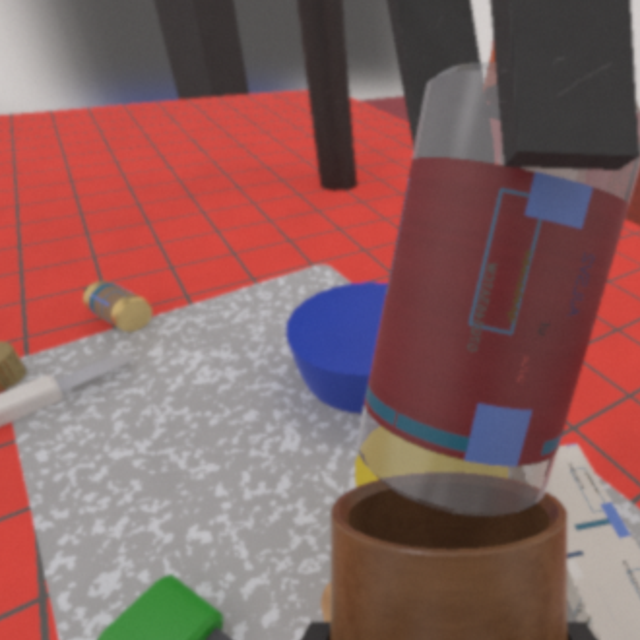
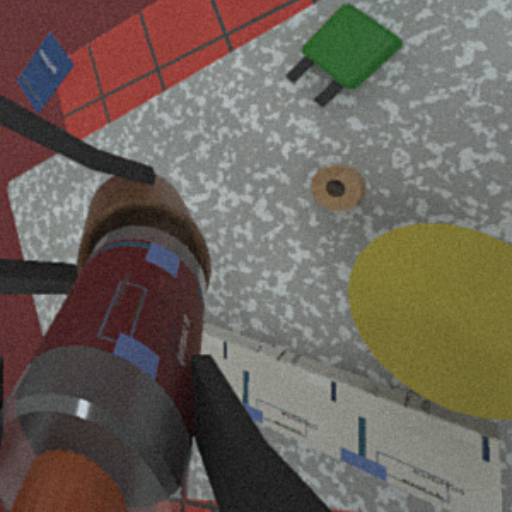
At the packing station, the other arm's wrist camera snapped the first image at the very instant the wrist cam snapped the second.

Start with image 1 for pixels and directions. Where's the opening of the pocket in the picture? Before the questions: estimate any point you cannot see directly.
[448, 503]

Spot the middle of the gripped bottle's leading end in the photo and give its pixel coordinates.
[449, 465]

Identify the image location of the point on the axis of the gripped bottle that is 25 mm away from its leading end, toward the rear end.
[474, 364]

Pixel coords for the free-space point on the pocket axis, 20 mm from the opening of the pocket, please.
[448, 417]

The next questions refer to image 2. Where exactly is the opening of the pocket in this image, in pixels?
[143, 266]

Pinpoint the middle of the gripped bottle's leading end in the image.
[145, 278]

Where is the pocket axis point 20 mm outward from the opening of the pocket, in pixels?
[146, 290]

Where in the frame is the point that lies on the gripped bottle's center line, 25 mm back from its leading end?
[131, 321]

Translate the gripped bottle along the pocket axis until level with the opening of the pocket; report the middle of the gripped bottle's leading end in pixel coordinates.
[144, 268]

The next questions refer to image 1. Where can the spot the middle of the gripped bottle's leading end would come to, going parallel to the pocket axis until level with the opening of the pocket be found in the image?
[449, 502]

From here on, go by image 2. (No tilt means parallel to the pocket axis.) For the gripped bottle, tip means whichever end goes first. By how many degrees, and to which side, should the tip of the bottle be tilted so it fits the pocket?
15° to the left

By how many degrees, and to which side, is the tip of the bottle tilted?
15° to the right

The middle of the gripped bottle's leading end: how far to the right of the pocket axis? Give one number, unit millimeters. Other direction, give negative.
0

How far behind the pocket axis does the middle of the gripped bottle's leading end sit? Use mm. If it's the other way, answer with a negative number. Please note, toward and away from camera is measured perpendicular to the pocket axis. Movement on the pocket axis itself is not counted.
1

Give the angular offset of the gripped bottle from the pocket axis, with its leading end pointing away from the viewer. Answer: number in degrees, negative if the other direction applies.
-7
